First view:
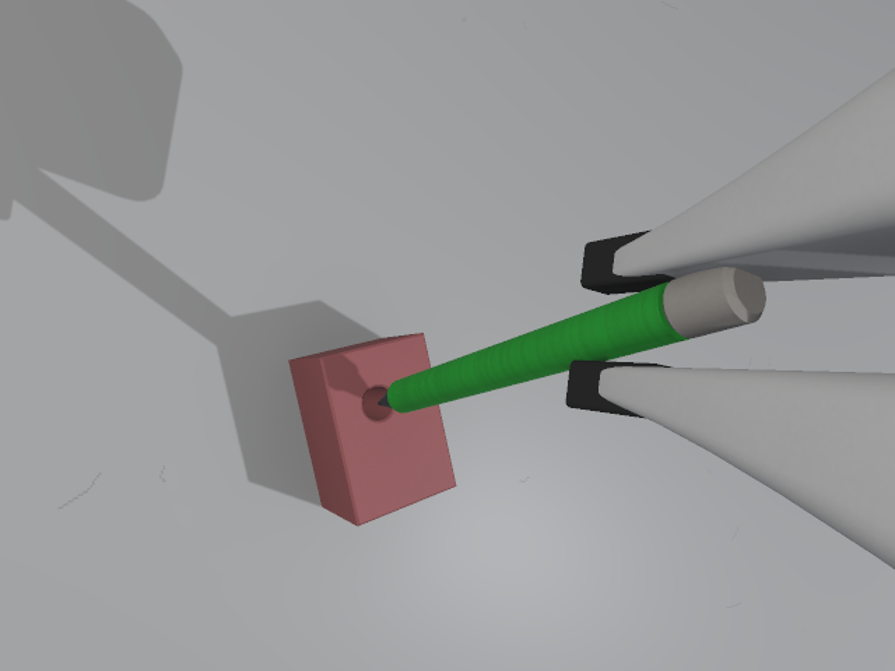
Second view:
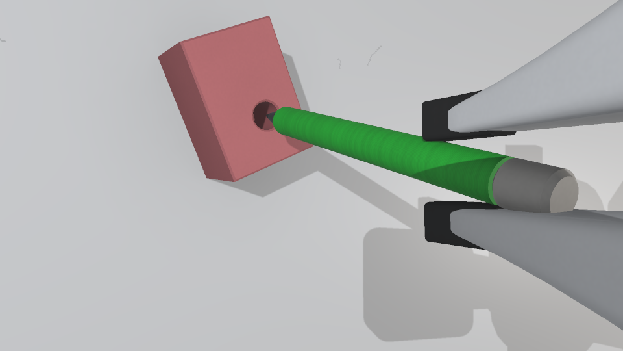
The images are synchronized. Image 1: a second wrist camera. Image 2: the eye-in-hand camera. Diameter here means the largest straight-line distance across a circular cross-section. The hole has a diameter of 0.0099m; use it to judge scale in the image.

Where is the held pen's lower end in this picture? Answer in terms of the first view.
(379, 403)
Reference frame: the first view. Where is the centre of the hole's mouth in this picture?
(379, 403)
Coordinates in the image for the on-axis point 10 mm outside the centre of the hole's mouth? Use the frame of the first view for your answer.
(394, 404)
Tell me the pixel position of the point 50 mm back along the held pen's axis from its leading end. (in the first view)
(478, 372)
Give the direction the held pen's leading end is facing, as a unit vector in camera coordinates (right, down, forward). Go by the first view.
[-0.53, 0.23, 0.82]
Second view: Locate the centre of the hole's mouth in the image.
(266, 115)
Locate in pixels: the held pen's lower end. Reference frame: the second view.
(267, 115)
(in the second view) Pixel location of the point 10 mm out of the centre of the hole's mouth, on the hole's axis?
(279, 113)
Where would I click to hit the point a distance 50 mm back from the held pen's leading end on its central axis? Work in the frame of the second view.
(345, 137)
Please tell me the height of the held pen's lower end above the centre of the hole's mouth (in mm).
0.2 mm
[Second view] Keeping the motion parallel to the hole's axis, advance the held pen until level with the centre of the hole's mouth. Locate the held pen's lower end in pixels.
(267, 115)
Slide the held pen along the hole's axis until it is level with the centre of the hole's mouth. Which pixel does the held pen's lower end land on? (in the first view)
(378, 403)
